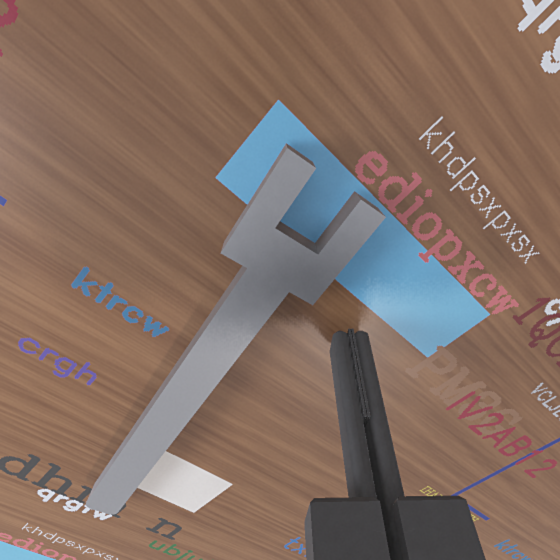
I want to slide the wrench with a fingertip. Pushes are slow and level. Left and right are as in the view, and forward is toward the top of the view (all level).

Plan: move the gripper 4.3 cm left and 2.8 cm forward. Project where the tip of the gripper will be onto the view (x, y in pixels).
(207, 264)

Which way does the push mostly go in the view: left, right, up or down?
left

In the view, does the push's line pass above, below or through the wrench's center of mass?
Above it

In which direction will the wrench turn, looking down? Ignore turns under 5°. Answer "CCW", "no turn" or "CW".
CCW
